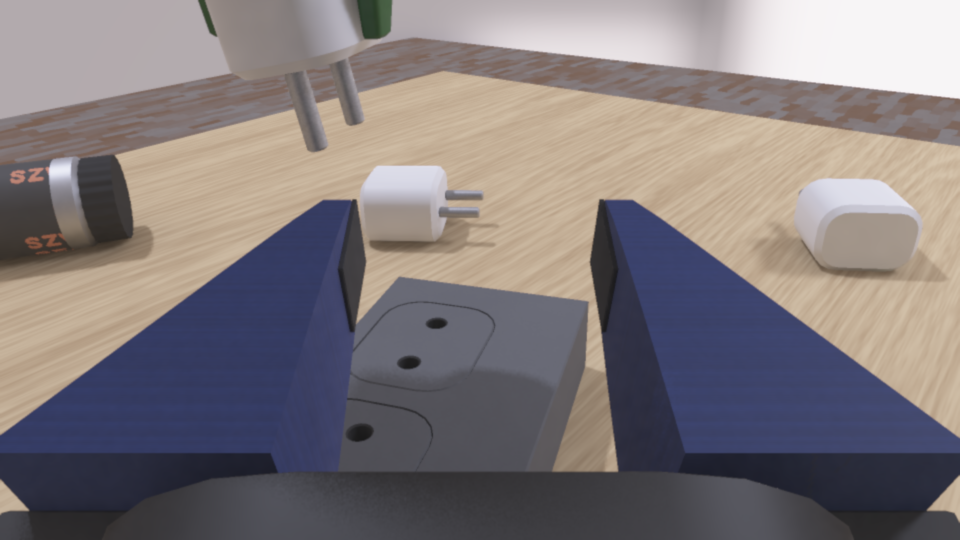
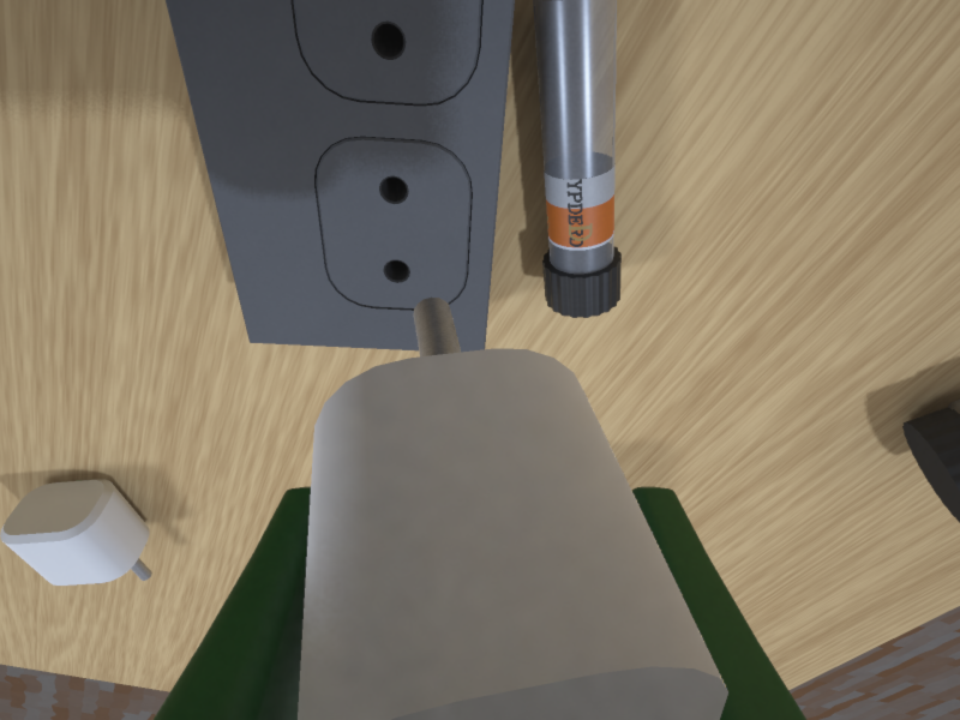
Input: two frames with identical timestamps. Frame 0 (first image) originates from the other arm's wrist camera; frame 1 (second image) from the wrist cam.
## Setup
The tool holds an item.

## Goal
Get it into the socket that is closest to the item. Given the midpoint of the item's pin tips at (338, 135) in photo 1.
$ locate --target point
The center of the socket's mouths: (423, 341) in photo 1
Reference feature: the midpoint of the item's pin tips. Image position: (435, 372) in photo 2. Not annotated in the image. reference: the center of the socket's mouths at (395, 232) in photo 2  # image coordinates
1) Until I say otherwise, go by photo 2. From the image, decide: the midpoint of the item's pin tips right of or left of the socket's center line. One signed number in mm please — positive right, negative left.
10.0
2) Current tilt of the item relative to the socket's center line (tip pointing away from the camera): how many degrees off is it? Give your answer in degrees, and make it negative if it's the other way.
2.8
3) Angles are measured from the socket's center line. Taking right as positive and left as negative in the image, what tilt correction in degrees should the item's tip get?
9.9°
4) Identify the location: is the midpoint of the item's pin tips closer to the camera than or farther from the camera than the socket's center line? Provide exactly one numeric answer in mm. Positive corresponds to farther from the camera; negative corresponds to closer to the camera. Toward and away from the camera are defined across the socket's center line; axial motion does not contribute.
-11.8
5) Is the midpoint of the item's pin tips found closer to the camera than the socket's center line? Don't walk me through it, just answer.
yes
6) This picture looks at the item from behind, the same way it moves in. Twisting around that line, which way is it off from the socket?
Counterclockwise.
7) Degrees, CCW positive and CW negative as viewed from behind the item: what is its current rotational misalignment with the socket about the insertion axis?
3.5°
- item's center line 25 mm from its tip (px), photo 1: (302, 14)
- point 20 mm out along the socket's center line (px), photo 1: (418, 272)
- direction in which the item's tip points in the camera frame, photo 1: [0.20, 0.89, 0.41]
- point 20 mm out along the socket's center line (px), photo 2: (383, 282)
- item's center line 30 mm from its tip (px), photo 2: (476, 590)
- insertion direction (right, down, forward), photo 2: [0.00, -0.64, 0.77]
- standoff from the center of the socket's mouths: 56.3 mm
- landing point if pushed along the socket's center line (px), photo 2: (452, 191)
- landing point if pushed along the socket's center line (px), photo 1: (364, 356)
